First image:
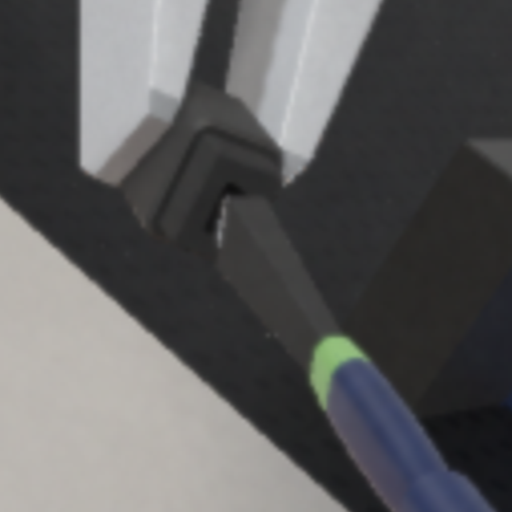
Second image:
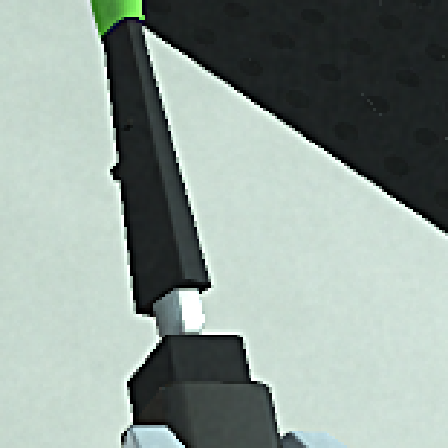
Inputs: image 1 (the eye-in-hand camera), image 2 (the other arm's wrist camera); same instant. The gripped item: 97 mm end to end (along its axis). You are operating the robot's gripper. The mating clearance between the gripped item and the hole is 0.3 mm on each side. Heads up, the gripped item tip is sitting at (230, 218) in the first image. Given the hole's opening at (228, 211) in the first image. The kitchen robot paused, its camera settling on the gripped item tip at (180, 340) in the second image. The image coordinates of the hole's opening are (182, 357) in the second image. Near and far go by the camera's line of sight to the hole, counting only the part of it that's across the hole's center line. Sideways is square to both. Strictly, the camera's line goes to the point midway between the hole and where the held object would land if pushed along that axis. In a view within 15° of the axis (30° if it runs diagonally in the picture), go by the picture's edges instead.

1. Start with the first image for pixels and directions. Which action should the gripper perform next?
Roll the gripped item 19.2° clockwise, as seen from its rear end. Then guide it straight in.
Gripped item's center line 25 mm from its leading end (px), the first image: (292, 307)
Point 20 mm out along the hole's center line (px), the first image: (276, 279)
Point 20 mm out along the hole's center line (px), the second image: (150, 191)
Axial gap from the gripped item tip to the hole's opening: 2.1 mm
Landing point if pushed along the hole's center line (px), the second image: (184, 358)
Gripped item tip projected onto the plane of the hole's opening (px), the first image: (225, 212)
